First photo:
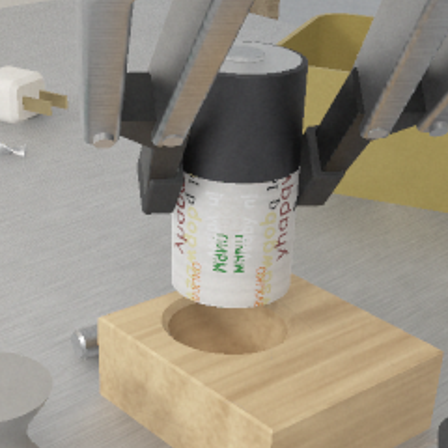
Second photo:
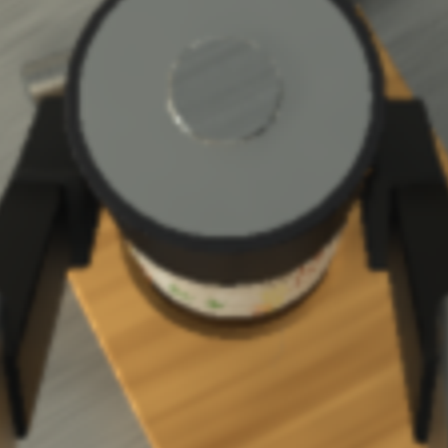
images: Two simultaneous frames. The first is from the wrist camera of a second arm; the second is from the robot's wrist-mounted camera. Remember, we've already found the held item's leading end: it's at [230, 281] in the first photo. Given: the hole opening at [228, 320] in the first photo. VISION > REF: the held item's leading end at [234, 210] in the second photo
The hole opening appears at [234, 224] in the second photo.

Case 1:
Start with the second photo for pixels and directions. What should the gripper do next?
It's lined up and straight, so guide it straight in.
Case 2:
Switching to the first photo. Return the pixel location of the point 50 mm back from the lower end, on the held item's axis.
[239, 101]
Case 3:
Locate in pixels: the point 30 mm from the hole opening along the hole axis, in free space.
[232, 222]
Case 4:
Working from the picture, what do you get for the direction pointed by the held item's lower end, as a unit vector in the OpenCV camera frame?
[-0.04, 0.83, 0.56]
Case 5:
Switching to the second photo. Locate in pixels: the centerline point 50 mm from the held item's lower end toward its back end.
[227, 121]
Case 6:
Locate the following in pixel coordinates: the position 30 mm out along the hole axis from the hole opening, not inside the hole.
[231, 185]
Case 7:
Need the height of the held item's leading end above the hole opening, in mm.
12.3 mm
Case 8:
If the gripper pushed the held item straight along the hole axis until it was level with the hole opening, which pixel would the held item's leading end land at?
[236, 224]
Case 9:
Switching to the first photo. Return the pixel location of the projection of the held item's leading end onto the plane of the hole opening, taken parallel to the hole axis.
[228, 320]
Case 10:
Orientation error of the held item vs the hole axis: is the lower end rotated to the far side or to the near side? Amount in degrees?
0.0°
